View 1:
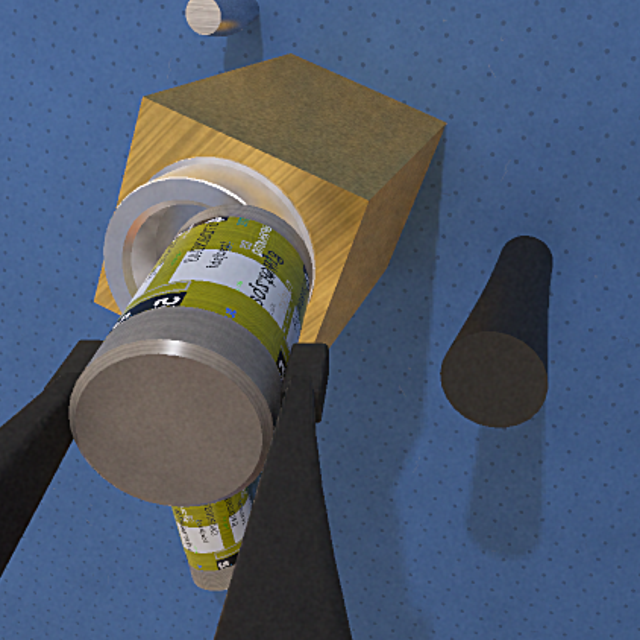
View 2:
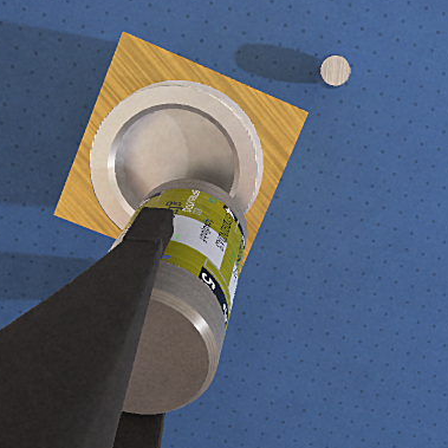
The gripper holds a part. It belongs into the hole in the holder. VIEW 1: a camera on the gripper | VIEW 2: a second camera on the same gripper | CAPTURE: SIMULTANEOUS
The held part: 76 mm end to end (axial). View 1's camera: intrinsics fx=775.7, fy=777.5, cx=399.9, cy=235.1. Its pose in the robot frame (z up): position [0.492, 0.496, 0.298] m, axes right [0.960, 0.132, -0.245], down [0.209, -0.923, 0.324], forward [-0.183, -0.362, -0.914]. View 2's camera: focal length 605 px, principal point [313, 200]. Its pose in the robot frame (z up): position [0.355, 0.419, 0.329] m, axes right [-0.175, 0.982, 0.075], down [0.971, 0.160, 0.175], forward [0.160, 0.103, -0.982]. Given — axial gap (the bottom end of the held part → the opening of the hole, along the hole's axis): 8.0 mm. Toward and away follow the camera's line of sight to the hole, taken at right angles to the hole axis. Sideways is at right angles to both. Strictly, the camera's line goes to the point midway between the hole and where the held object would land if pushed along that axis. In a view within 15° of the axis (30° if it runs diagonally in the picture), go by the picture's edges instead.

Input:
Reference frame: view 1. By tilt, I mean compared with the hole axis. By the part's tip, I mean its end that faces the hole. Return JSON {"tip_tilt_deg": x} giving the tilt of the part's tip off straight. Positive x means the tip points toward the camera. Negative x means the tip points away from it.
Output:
{"tip_tilt_deg": -8.0}
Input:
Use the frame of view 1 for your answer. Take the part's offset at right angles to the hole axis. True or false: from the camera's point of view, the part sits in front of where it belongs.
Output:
True
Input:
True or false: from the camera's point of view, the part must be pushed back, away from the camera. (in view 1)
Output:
True
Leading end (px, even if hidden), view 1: [242, 267]
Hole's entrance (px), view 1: [193, 276]
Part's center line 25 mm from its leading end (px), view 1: [223, 310]
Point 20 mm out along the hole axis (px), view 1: [159, 302]
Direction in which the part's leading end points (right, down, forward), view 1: [0.01, -0.40, 0.92]
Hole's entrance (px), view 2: [174, 169]
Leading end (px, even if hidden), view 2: [192, 228]
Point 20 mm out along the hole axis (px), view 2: [165, 176]
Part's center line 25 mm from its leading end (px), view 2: [178, 261]
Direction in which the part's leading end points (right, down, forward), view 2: [0.01, -0.40, 0.92]
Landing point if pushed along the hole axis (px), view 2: [195, 223]
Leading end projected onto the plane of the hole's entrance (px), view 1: [254, 258]
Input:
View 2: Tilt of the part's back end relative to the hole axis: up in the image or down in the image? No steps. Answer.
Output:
Down
